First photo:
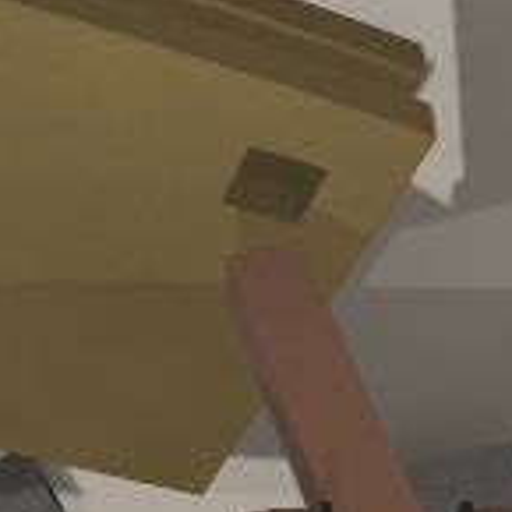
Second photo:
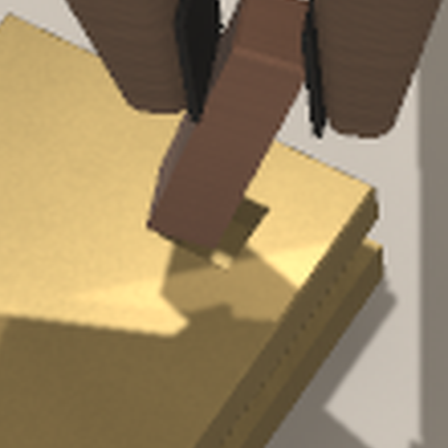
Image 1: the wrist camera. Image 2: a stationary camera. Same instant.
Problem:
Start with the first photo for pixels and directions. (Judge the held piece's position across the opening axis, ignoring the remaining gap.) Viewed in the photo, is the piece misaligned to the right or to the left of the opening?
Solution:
Left

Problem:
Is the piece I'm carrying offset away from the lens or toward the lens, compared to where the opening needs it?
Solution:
It's offset away from the lens.

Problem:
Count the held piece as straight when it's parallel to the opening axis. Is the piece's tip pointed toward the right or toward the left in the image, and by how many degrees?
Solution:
Toward the left, 19°

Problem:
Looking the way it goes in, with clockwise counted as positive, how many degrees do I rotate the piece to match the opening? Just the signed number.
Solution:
+21

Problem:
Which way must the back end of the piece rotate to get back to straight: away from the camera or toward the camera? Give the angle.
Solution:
Toward the camera, 6°

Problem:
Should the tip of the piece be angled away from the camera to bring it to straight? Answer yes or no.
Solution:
yes

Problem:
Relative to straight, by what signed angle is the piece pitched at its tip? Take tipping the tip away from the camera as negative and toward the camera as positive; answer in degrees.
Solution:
+6°
